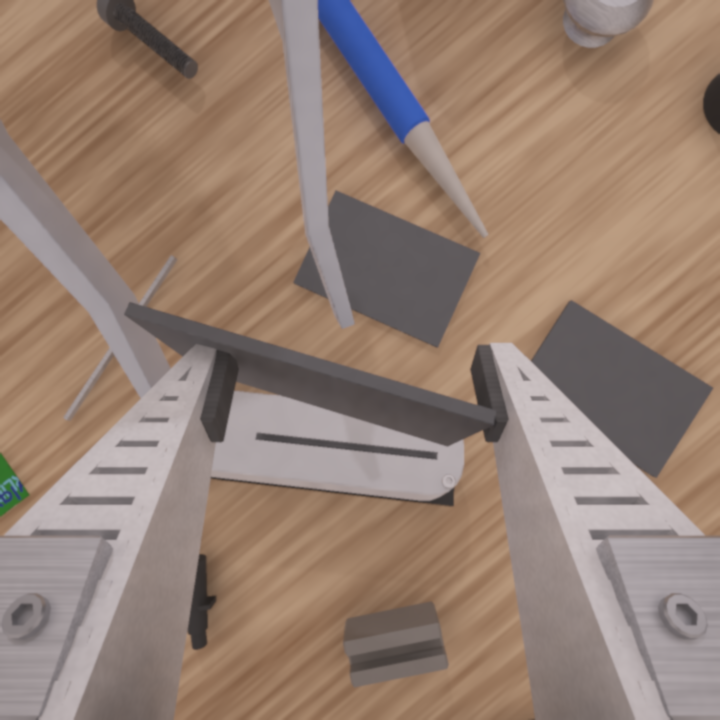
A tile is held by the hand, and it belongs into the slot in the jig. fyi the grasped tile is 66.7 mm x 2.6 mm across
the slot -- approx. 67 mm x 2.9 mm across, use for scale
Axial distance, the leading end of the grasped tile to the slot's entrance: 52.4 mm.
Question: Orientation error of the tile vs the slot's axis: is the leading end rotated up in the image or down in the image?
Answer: Up
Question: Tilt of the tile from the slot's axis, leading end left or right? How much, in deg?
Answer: 1.1 degrees right
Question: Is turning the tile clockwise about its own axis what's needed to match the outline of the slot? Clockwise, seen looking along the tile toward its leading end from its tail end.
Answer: No
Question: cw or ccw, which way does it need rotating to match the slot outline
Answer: ccw
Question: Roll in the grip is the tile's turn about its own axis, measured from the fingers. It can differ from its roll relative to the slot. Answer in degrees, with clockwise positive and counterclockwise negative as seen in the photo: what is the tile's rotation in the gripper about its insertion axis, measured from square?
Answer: +17.2°
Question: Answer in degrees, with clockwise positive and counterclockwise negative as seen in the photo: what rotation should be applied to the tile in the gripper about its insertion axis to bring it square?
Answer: -17.2°
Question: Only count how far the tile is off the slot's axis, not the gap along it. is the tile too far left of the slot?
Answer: yes
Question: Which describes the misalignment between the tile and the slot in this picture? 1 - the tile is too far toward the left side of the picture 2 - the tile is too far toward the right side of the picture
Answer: 1
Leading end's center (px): (324, 404)
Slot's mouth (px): (346, 445)
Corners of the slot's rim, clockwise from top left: (256, 432), (437, 452), (437, 459), (255, 439)
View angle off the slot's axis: 11.7 degrees
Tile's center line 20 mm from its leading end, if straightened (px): (318, 377)
